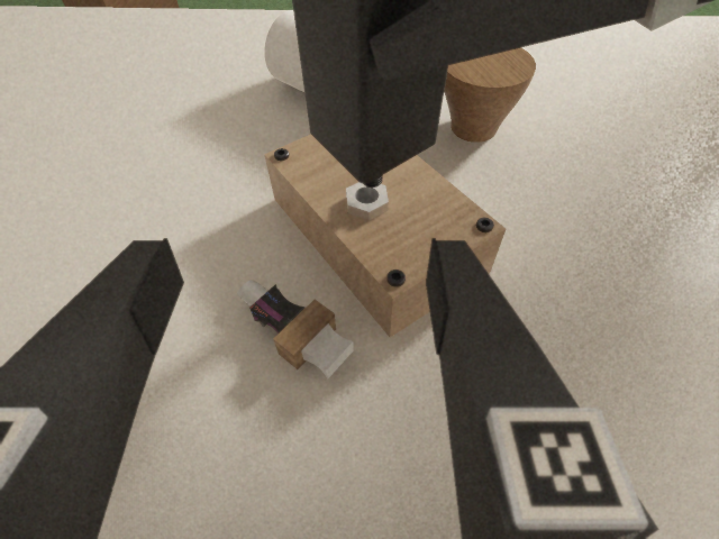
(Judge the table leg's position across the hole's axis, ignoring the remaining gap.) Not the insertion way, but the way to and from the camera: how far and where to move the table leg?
1.4 mm closer to the camera
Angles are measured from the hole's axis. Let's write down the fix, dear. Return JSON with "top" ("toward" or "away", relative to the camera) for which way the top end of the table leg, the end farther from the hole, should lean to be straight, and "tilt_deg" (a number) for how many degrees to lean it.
{"top": "away", "tilt_deg": 6}
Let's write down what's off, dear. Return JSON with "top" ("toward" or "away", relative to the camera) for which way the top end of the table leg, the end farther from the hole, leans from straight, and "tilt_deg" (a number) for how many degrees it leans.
{"top": "toward", "tilt_deg": 6}
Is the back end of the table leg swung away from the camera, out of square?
No
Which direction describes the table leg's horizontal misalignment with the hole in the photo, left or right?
Right
